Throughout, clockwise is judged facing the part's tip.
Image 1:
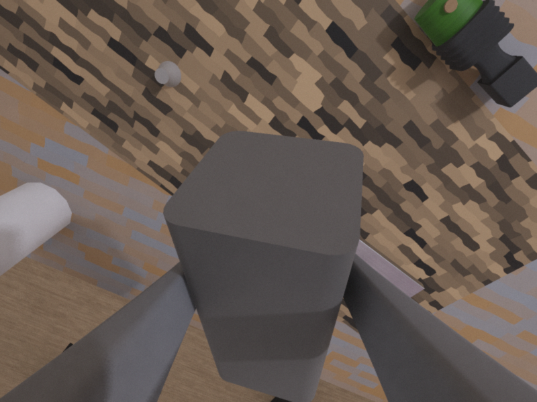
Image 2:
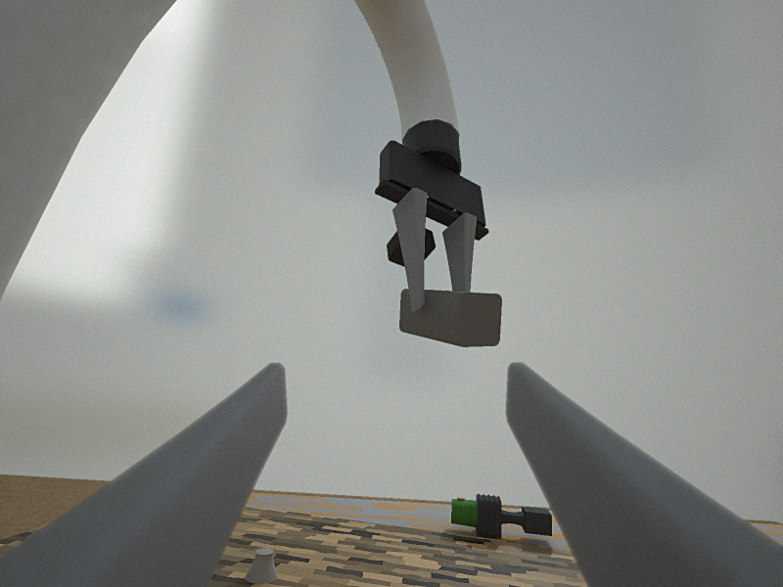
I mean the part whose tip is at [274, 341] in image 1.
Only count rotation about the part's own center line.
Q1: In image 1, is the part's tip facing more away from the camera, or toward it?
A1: Away

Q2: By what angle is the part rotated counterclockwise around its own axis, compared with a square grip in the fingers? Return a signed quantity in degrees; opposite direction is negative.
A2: 15
